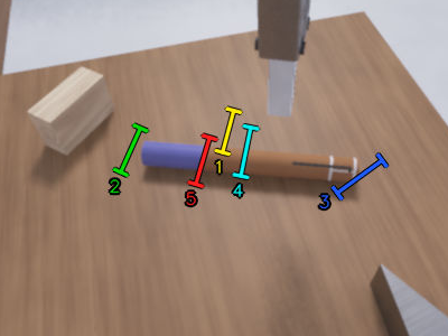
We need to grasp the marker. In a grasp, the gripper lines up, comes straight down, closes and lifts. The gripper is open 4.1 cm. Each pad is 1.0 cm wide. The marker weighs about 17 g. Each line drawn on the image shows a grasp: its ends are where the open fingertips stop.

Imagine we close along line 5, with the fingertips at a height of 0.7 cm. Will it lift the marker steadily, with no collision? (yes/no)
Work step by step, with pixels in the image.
Open fingertips: (195, 184) and (209, 137)
Way in: clear.
The fingers overlap it by 0.9 cm from their tips.
Width at the pads: 1.5 cm
Once gripped, the pads press on it head-on.
Weight: about 17 g
Center of mass: (248, 161), 3.0 cm horizontally from the middle of where it's gripped
The pads can hold that.
Answer: yes
